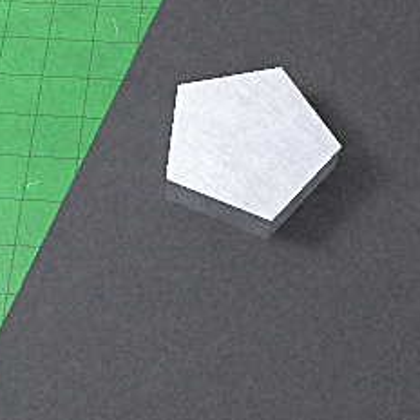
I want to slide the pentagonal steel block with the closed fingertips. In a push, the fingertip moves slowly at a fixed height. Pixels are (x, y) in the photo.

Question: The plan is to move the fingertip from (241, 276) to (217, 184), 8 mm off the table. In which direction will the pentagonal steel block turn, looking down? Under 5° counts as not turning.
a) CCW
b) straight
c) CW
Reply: c
